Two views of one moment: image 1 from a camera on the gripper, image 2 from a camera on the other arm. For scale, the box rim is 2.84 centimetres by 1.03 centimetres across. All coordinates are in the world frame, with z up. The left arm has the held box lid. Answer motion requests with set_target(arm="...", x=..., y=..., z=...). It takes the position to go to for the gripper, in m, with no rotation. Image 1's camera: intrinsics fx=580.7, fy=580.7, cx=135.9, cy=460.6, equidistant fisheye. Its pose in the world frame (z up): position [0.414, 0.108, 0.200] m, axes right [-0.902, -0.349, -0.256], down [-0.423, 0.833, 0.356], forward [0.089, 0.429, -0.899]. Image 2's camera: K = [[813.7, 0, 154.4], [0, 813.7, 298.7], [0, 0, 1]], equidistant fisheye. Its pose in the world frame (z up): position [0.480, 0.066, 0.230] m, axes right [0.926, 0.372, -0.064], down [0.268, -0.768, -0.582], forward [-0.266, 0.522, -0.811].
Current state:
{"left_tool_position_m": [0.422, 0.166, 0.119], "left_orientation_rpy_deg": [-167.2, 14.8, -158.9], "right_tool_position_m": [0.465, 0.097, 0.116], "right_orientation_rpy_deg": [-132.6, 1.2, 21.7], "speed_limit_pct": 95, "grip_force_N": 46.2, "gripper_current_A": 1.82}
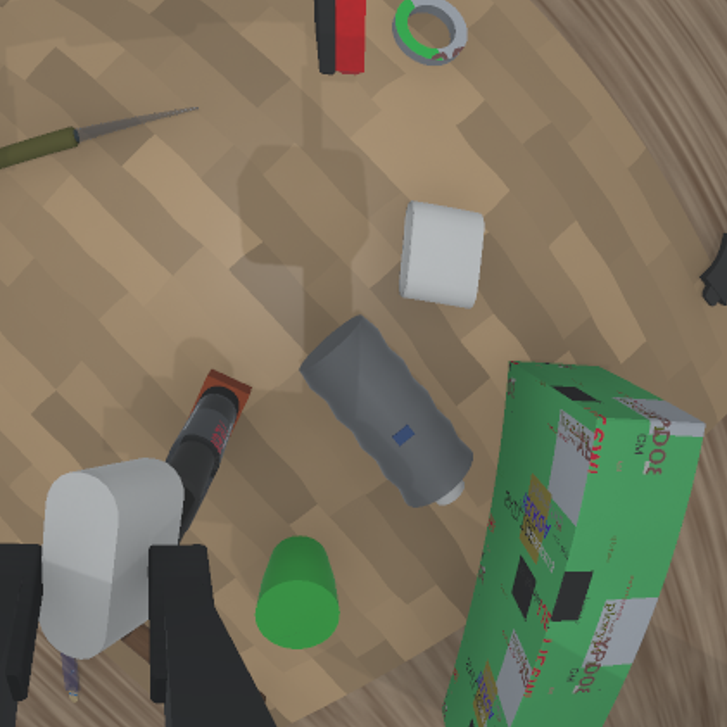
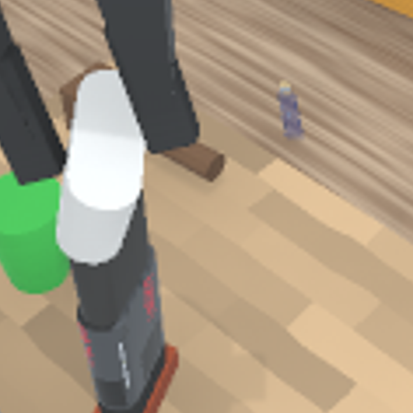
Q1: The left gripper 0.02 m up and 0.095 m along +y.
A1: set_target(arm="left", x=0.422, y=0.261, z=0.139)
